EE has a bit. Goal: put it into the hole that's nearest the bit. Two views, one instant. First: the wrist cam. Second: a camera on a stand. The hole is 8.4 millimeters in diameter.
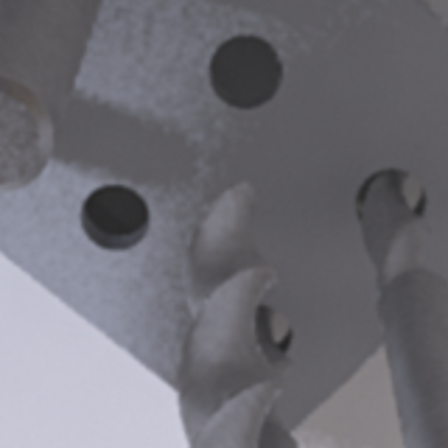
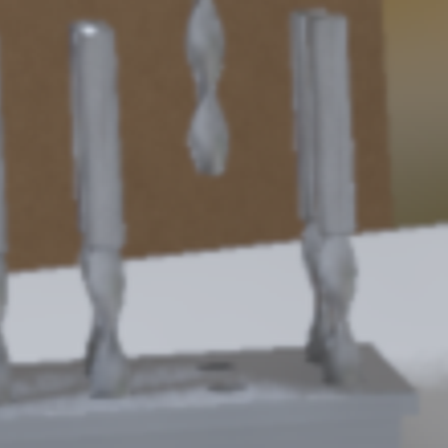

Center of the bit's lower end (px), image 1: [232, 221]
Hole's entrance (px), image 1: [245, 72]
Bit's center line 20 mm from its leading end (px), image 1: [232, 314]
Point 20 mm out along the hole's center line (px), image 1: [246, 125]
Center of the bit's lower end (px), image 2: [210, 172]
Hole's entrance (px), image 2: [215, 366]
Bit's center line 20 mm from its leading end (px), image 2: [206, 76]
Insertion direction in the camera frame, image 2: [0.05, 1.00, -0.02]
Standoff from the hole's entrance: 4.05 cm
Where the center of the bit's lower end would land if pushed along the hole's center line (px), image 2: [219, 369]
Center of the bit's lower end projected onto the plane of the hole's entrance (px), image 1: [233, 94]
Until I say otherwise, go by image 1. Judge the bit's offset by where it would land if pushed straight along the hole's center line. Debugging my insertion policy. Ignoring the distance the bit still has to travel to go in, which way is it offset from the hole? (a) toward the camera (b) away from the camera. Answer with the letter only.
b
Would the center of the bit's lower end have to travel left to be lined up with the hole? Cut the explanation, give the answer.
No
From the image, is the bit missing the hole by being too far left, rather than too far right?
Yes
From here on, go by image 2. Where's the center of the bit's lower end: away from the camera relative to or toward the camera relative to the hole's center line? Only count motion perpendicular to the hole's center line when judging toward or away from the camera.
Toward
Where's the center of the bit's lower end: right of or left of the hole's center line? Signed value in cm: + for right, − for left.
+0.09
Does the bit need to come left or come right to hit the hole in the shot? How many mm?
Left, 0.9 mm
